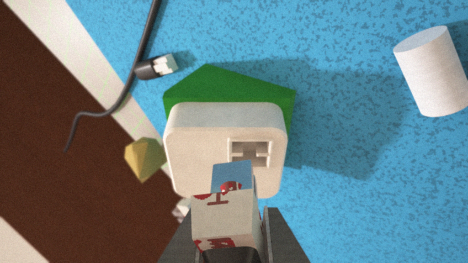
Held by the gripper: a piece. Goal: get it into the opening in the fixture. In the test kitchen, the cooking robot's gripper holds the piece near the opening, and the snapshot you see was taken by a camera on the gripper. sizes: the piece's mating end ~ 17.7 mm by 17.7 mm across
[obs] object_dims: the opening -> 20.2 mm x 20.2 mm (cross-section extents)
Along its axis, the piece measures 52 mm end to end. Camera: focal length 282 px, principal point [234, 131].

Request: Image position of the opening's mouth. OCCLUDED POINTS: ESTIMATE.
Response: [249, 155]
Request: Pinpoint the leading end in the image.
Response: [235, 173]
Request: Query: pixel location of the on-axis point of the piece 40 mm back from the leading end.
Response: [234, 256]
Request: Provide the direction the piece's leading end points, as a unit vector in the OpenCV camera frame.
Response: [0.02, -0.66, 0.75]
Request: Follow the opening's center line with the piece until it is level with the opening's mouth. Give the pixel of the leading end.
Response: [235, 143]
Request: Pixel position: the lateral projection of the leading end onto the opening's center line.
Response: [251, 186]
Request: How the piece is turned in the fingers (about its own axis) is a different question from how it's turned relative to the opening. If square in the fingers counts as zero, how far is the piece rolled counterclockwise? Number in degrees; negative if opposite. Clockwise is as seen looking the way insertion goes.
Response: 12
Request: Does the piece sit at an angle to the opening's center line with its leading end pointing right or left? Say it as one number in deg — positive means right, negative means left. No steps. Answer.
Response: 1
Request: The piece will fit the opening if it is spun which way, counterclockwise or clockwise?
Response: clockwise
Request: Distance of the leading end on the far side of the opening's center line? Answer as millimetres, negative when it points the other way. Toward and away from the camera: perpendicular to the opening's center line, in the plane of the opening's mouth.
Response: -10.1
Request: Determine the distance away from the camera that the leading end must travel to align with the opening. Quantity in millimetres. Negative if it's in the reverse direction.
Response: 10.1
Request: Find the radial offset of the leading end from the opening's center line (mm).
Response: 12.6 mm
